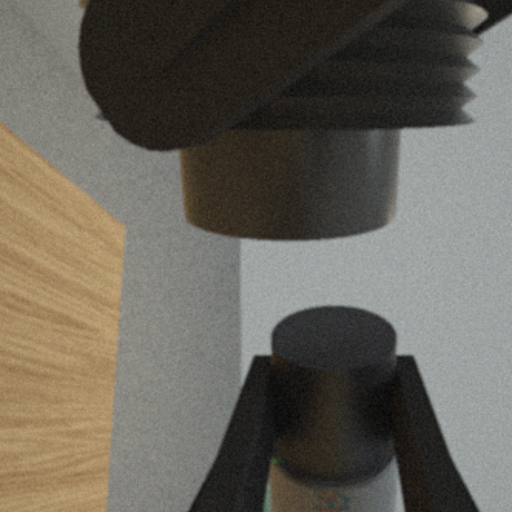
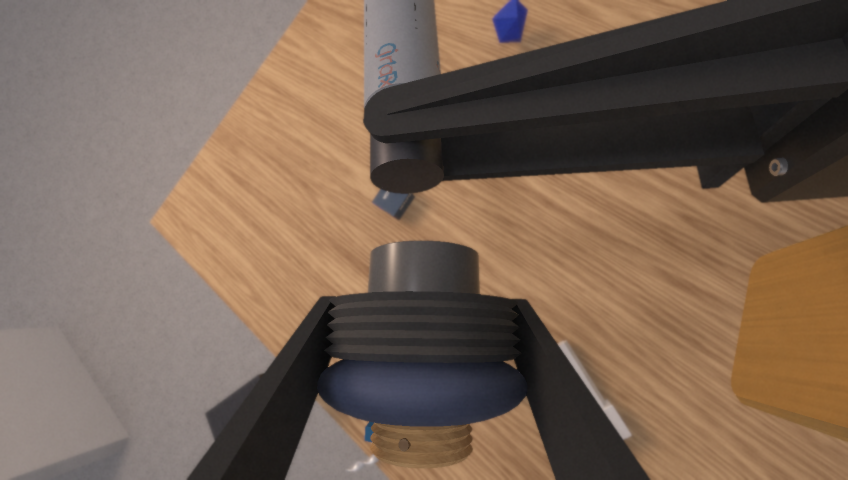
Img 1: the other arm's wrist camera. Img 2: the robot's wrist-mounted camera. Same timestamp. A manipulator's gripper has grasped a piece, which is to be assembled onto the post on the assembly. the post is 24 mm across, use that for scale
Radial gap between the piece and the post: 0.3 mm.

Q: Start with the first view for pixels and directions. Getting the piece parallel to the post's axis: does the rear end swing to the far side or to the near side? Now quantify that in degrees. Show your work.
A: If it were straight, the piece would be seen about 73° from end-on
It's seen about 77° from end-on
Its rear end leans 77 - 73 = 4° to the far side, so its leading end points to the near side
So: near side, 4°
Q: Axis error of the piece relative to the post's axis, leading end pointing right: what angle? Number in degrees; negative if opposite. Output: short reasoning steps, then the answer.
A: Leading end at (292, 212)
10 mm back along its center line: (291, 150)
If it were straight, that would be at (289, 151)
The difference has a component of 1.1 px right
At about 6.32 px/mm, that's 1.1 / 6.32 = 0.2 mm
Its rear end leans asin(0.2 / 10) = 1° that way, so its leading end points left
So: -1
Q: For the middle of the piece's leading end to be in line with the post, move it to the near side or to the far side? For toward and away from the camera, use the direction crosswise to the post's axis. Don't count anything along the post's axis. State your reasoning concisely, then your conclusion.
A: The first view: leading end at (292, 212), post at (333, 334)
The second view: leading end at (424, 255), post at (407, 178)
Let g be the gap along the axis, d the offset away from the first view's camera, and s the offset to the right in the first view
s ≈ -7.0 mm
In the first view it looks 20.1 mm out along the axis: 0.86 g + 0.51 d + 0.02 s = 20.1
In the second view it looks 4.4 mm across the axis (right is positive): -0.93 d - 0.36 s = 4.4
Solving: g = 24.7 mm, d = -2.0 mm
So: far side
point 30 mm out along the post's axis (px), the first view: (333, 178)
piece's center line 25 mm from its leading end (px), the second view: (423, 337)
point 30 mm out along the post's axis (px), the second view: (411, 268)
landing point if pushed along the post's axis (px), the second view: (420, 185)
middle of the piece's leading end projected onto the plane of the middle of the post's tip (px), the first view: (296, 340)
